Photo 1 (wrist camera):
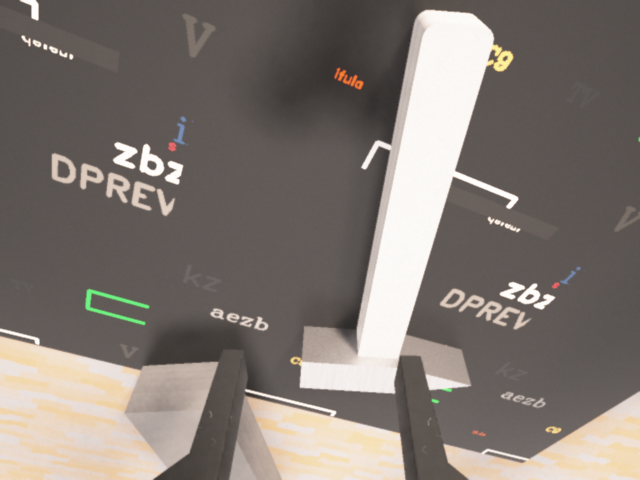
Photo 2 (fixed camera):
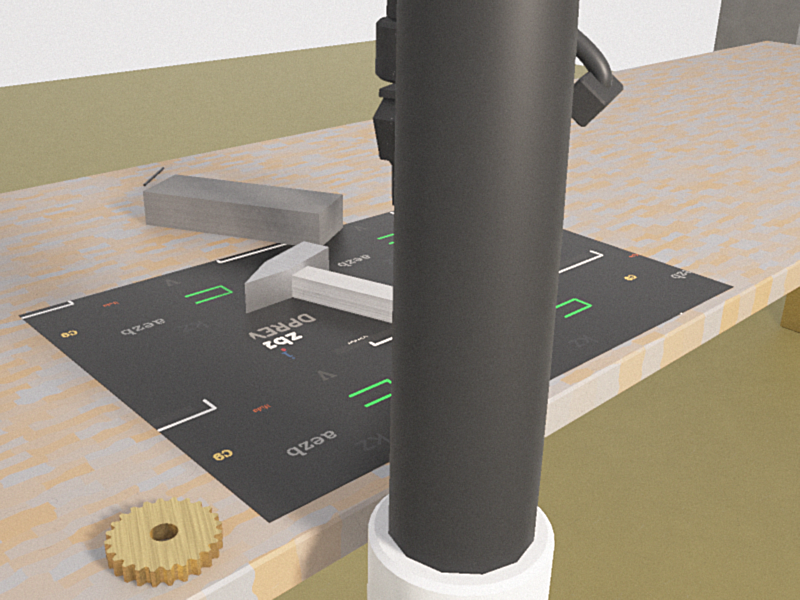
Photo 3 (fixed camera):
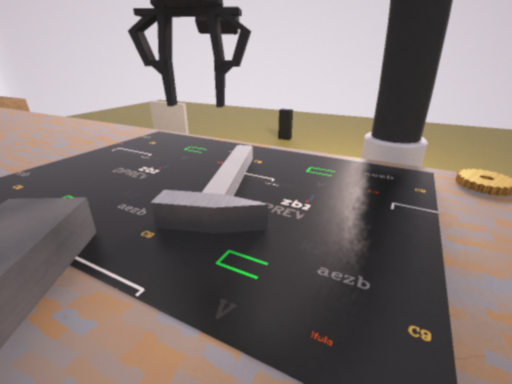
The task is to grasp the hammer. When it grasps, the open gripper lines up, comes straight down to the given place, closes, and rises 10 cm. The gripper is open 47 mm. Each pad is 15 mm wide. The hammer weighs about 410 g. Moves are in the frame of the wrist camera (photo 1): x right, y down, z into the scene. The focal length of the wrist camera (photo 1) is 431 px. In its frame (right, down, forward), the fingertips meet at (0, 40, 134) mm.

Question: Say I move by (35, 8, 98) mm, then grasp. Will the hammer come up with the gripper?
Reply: Yes
